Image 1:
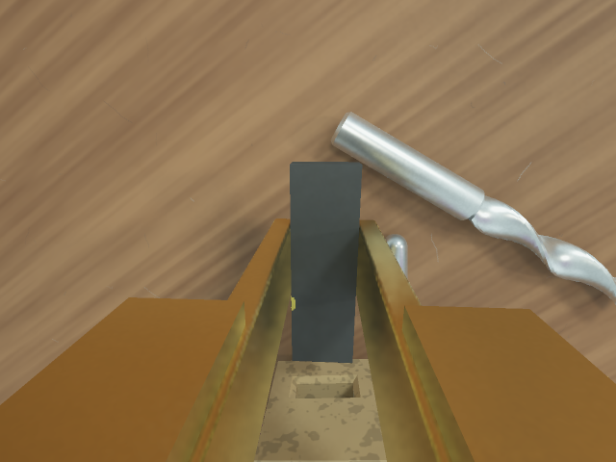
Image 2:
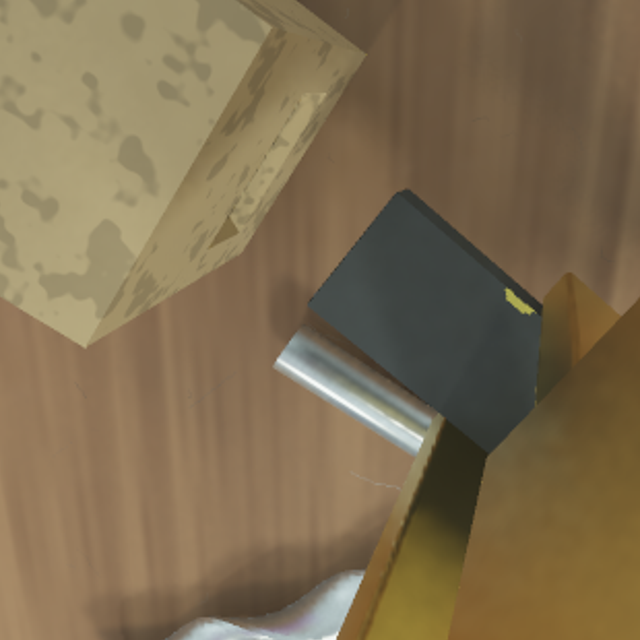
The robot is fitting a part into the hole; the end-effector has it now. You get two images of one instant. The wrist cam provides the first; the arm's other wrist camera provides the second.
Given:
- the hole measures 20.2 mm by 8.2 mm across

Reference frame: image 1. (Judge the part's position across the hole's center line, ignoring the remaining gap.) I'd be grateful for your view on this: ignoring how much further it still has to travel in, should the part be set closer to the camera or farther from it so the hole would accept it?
farther

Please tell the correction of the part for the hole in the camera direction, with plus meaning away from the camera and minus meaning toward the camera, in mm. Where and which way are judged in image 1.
+5.1 mm

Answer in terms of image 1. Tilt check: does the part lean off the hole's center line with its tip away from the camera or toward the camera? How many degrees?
5° away

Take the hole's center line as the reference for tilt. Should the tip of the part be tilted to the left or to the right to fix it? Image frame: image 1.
The tip should be tilted to the right.

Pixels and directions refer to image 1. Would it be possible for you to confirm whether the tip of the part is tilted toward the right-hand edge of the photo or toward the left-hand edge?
It is tilted toward the left-hand edge.
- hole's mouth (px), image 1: (324, 386)
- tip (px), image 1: (322, 355)
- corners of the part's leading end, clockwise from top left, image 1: (294, 347), (350, 349), (352, 363), (292, 361)
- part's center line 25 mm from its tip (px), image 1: (323, 285)
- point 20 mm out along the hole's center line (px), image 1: (321, 333)
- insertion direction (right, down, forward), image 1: [0.06, 0.98, 0.20]
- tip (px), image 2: (357, 245)
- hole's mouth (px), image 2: (268, 169)
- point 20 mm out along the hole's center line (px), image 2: (393, 257)
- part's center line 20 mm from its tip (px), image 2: (473, 343)
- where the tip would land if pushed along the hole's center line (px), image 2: (255, 174)
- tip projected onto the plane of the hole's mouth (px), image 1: (324, 396)
